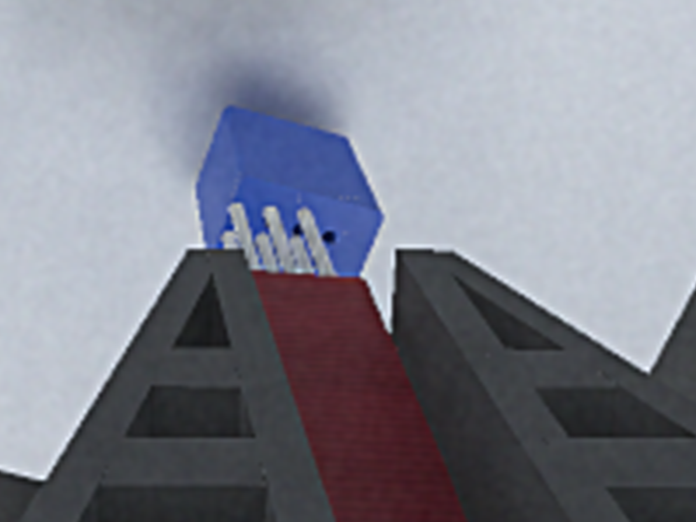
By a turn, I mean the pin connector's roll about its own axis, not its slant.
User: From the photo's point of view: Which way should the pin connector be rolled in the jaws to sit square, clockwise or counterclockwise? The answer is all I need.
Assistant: counterclockwise
